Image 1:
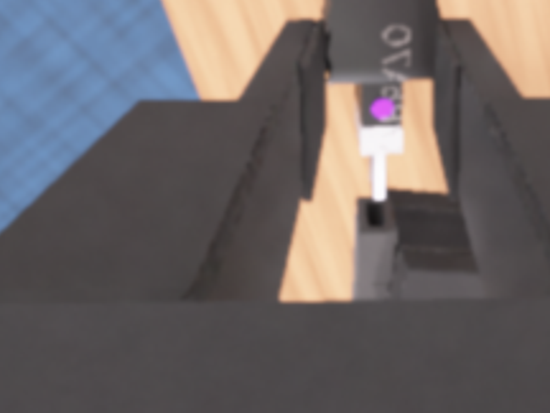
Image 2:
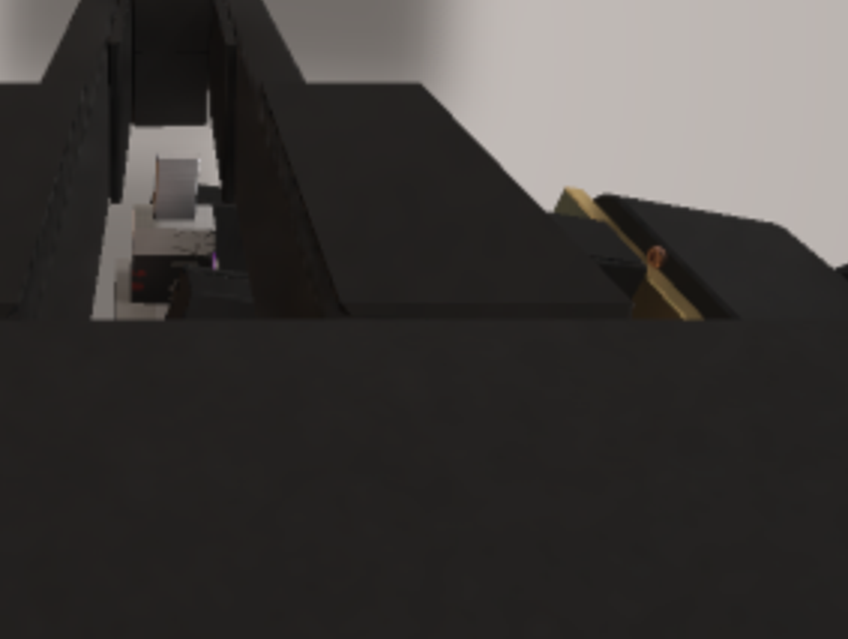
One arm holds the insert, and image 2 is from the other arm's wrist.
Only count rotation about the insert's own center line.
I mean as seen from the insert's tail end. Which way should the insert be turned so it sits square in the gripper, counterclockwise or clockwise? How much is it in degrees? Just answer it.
7° clockwise
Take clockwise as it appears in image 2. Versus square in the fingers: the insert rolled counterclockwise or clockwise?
clockwise
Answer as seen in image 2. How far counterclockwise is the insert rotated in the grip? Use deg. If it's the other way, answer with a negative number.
-7
